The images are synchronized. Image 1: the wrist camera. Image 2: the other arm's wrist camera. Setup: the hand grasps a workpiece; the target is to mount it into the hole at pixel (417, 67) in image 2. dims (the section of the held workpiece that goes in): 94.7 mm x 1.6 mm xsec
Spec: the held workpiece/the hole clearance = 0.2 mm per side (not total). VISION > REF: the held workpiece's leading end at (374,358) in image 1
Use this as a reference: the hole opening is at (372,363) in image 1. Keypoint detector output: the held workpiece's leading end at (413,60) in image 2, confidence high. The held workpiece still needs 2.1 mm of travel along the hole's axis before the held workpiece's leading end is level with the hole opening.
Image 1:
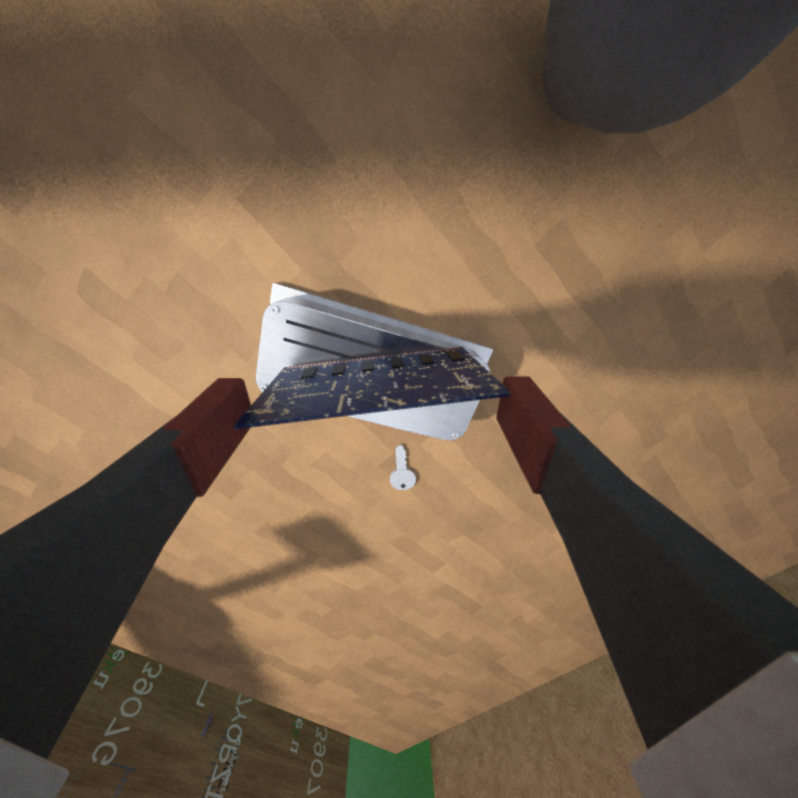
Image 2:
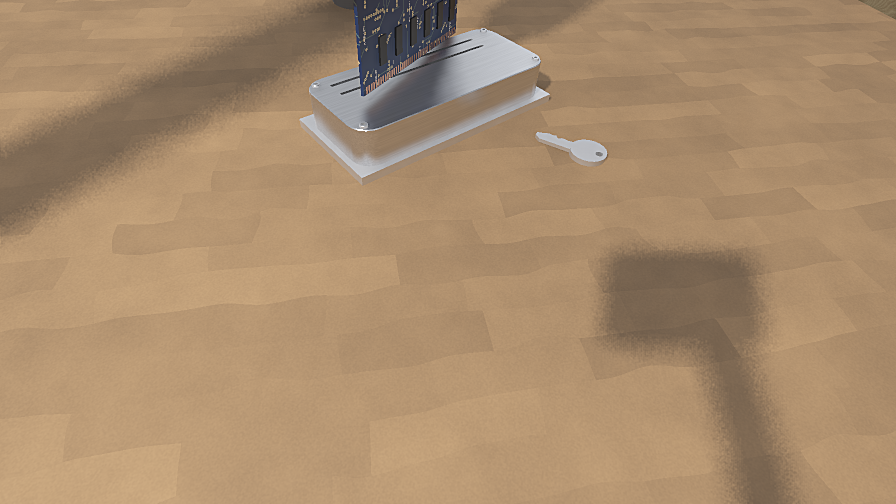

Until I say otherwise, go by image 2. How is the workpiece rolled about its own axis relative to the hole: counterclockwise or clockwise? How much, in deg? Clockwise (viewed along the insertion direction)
22° counterclockwise
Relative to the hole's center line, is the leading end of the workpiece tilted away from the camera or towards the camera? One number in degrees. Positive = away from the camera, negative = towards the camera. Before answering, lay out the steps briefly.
If it were straight, the workpiece would be seen about 64° from end-on
It's seen about 66° from end-on
Its tail end leans 66 - 64 = 2° away from the camera, so its leading end points towards the camera
Answer: -2
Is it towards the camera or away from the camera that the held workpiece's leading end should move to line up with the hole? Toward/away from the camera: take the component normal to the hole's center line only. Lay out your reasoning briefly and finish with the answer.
Image 2: leading end at (413,60), hole at (417,67)
Image 1: leading end at (374,358), hole at (372,363)
Let g be the gap along the axis, d the offset away from image 2's camera, and s the offset to the right in image 2
s ≈ -2.2 mm
In image 2 it looks 3.3 mm out along the axis: 0.89 g + 0.45 d = 3.3
In image 1 it looks -3.0 mm out along the axis: 0.31 g - 0.68 d + 0.66 s = -3.0
Solving: g = 2.1 mm, d = 3.2 mm
Answer: towards
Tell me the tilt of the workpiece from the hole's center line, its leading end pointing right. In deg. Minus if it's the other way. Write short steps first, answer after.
Leading end at (413,60)
20 mm back along its center line: (413,22)
If it were straight, that would be at (413,22)
The difference has a component of 0.4 px right
At about 1.98 px/mm, that's 0.4 / 1.98 = 0.2 mm
Its tail end leans asin(0.2 / 20) = 1° that way, so its leading end points left
Answer: -1
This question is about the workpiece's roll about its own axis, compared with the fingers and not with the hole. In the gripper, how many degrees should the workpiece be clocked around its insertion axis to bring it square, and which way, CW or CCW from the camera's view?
5° CW
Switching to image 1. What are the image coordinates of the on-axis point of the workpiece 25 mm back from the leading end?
(374,373)
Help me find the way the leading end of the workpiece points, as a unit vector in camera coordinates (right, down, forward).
[-0.08, -0.40, 0.91]
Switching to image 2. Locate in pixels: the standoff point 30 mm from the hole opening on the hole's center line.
(417,9)
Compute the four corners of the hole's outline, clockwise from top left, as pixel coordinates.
(343,92), (479,45), (481,46), (345,93)
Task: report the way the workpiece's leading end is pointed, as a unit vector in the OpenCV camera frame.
[-0.05, 0.70, 0.72]
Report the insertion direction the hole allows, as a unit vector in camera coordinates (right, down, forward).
[-0.05, 0.67, 0.74]
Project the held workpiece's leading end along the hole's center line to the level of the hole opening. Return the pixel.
(413,64)
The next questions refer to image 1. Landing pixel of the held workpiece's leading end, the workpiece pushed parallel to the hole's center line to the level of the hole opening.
(374,356)
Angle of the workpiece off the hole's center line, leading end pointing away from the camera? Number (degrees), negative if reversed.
1
